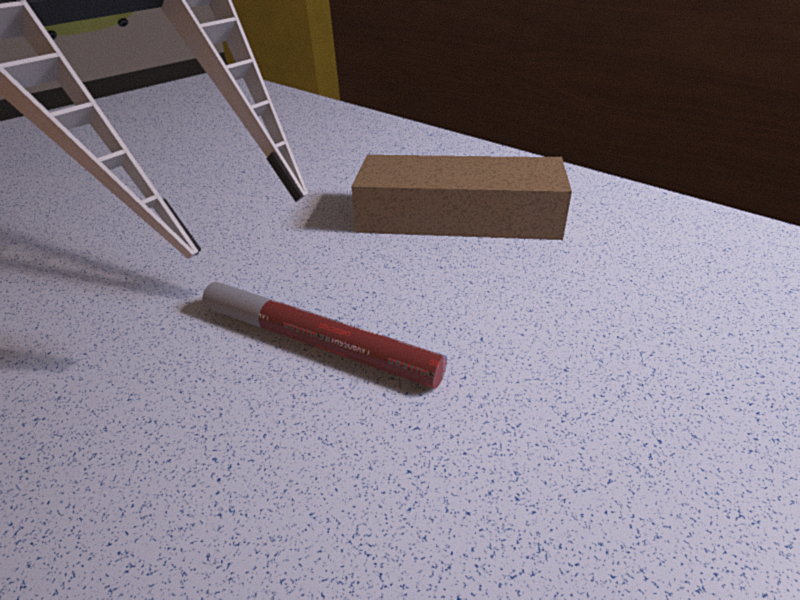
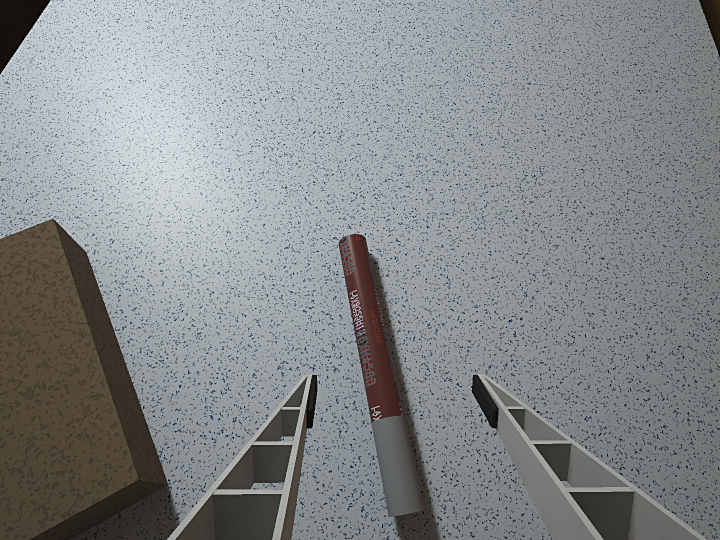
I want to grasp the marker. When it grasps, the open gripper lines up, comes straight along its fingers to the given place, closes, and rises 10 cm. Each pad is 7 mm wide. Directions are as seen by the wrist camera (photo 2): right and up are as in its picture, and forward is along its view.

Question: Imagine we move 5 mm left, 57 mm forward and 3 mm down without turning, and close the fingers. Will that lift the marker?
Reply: Yes.

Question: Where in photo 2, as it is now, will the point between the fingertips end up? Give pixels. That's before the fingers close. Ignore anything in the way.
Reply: (376, 361)

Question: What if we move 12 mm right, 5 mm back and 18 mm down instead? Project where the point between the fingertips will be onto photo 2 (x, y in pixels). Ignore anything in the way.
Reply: (428, 434)

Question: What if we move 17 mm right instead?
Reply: (441, 383)

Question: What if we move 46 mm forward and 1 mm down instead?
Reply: (387, 360)

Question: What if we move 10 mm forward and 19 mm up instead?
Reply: (393, 328)

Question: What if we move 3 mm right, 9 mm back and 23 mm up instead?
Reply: (405, 324)

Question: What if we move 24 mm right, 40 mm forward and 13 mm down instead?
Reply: (439, 390)
